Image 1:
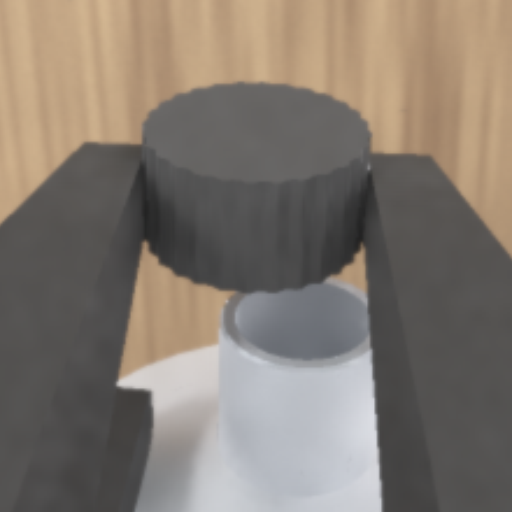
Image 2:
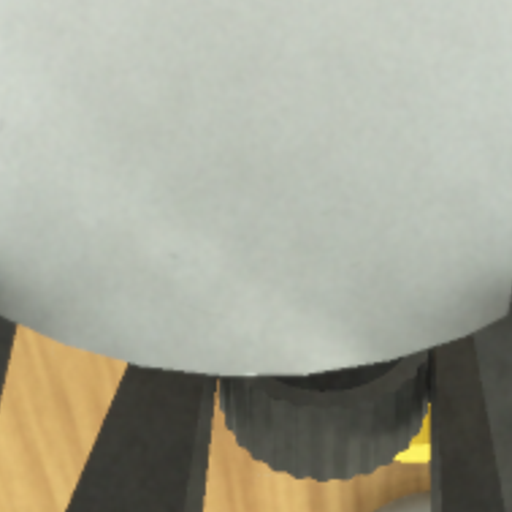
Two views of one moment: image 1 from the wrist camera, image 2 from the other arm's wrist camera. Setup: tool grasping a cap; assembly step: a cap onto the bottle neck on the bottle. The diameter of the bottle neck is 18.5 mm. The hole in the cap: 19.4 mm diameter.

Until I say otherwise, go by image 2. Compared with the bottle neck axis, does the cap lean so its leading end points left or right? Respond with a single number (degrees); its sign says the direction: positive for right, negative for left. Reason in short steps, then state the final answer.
Leading end at (324, 317)
10 mm back along its center line: (323, 376)
If it were straight, that would be at (323, 376)
The difference has a component of 0.0 px right
At about 8.92 px/mm, that's 0.0 / 8.92 = 0.0 mm
Its rear end leans asin(0.0 / 10) = 0° that way
=> 0
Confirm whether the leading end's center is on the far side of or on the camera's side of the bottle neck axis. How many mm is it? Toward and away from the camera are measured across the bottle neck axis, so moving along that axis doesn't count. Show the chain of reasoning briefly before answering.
Image 2: leading end at (324, 317), bottle neck at (267, 284)
Image 1: leading end at (254, 232), bottle neck at (303, 317)
Let g be the gap along the axis, d the offset away from image 2's camera, and s the offset to the right in image 2
s ≈ 6.0 mm
In image 2 it looks 3.7 mm out along the axis: 0.67 g - 0.75 d + 0.02 s = 3.7
In image 1 it looks 9.0 mm out along the axis: 0.82 g + 0.58 d + 0.01 s = 9.0
Solving: g = 8.7 mm, d = 3.0 mm
=> 3.0 mm to the far side
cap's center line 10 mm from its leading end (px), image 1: (256, 150)
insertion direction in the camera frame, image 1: [-0.04, 0.88, 0.46]
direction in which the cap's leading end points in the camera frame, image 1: [-0.04, 0.88, 0.46]
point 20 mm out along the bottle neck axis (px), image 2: (270, 406)
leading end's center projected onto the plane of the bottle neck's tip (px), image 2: (325, 262)
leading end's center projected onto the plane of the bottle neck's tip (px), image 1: (252, 298)
